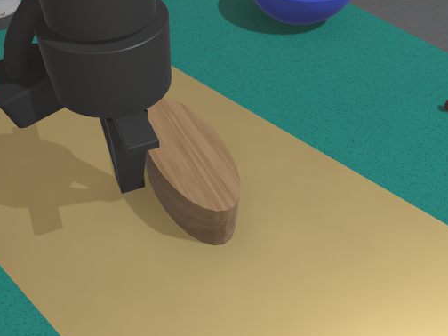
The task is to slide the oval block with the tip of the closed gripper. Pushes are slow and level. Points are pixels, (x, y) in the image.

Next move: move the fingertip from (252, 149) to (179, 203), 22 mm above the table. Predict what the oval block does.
It slides, and turns clockwise by about 45° (seen from above).
